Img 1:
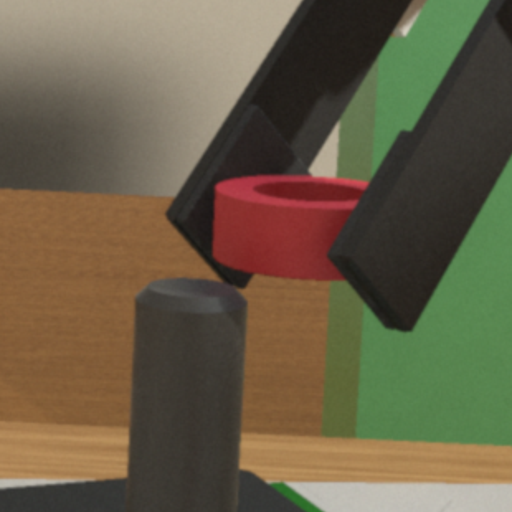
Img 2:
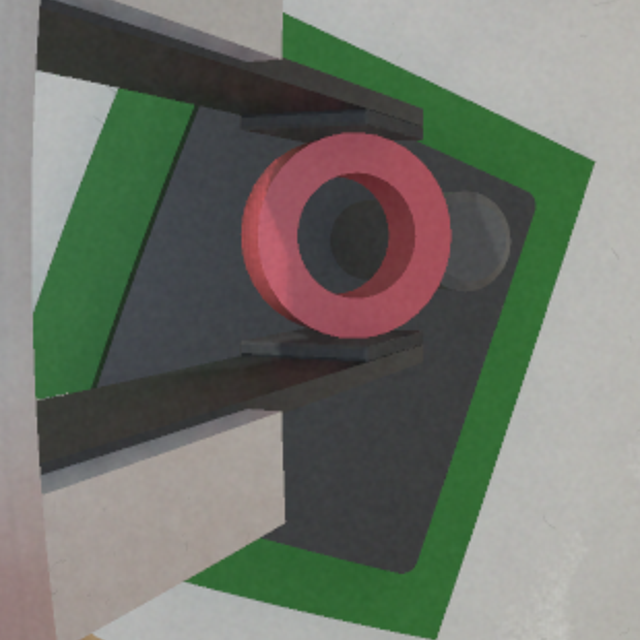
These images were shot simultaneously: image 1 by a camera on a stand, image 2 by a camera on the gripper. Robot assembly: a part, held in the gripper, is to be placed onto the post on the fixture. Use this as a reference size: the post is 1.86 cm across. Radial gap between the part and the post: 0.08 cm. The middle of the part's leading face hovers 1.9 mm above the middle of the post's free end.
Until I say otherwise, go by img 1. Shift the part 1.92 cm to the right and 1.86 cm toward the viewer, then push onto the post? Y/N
No. That move goes the wrong way. Shift the part 1.92 cm to the left and 1.86 cm toward the viewer. Then guide it straight on.
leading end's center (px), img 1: (307, 259)
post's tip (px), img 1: (192, 287)
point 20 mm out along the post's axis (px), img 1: (198, 167)
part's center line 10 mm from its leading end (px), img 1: (310, 203)
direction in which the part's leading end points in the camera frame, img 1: [-0.03, 0.99, 0.13]
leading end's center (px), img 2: (334, 235)
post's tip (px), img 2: (470, 241)
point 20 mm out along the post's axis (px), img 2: (521, 242)
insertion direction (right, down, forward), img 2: [-0.47, 0.00, 0.88]
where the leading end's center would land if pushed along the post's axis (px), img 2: (330, 235)
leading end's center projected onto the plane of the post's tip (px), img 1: (307, 270)
